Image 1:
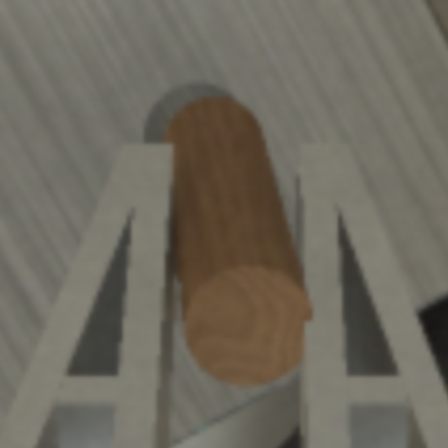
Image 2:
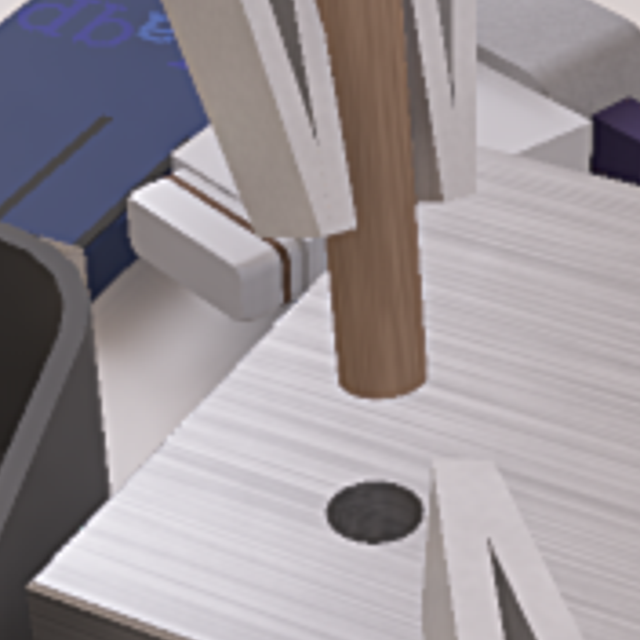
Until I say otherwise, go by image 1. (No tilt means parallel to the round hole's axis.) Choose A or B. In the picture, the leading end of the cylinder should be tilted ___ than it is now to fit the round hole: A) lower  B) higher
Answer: A
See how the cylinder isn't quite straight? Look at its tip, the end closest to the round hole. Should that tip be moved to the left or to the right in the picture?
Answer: Left
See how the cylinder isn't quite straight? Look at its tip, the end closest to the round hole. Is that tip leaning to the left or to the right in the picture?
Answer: Right
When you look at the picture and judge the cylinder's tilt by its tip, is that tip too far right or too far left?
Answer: The tip is too far right.
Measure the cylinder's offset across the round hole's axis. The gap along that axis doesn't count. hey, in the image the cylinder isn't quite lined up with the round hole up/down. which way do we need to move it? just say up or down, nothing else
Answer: down
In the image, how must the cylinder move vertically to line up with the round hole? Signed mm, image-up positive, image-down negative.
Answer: -2 mm
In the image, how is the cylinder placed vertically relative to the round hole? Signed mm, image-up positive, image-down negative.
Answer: +2 mm
